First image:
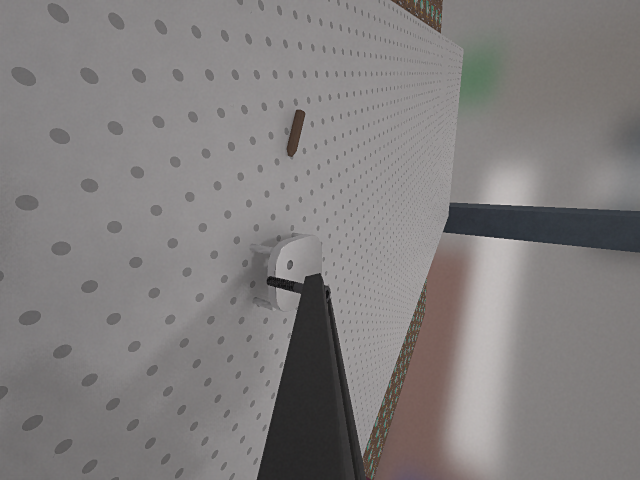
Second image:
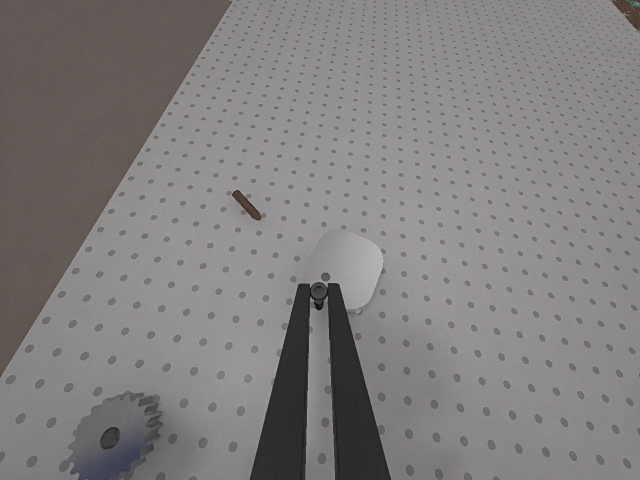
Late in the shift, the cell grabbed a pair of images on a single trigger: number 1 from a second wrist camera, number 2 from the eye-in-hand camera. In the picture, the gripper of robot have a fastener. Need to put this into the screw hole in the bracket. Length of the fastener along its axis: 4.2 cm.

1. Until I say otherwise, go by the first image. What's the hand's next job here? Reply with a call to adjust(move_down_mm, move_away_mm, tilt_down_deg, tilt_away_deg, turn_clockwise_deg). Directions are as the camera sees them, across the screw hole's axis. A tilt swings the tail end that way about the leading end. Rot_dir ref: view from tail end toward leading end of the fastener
adjust(-12.8, 16.3, 2, 4, 0)
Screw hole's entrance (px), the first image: x=289, y=264
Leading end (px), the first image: x=269, y=280
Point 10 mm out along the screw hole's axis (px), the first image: x=301, y=267
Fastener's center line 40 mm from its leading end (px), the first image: x=323, y=294
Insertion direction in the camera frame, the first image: [-0.85, -0.13, 0.52]
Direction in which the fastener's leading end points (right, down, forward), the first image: [-0.81, -0.08, 0.58]
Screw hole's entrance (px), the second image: x=325, y=276
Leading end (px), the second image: x=318, y=305
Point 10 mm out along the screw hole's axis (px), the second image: x=327, y=272
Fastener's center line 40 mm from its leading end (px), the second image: x=318, y=291
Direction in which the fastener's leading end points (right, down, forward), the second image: [0.00, 0.42, 0.91]
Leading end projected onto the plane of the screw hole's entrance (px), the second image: x=318, y=306
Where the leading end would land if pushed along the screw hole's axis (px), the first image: x=269, y=280
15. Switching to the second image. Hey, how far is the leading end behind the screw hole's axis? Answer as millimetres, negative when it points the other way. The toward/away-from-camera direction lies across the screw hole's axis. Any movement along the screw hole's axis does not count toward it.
-20.6
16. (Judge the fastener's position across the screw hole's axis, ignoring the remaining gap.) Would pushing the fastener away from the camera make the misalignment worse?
No
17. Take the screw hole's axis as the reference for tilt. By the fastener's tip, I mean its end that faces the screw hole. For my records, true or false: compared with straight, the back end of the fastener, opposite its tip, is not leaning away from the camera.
True
